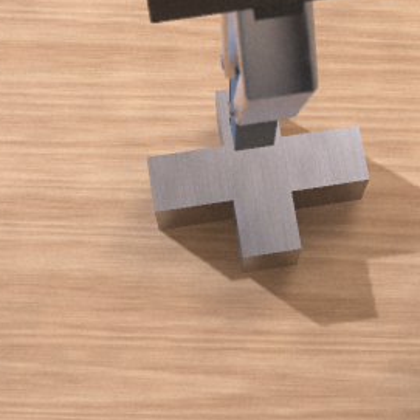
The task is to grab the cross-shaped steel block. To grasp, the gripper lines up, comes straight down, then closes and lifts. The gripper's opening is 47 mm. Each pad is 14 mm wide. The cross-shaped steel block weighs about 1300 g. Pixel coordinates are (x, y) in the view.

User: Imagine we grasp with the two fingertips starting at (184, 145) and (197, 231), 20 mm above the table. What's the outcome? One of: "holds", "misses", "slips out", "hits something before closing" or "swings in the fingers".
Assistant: swings in the fingers
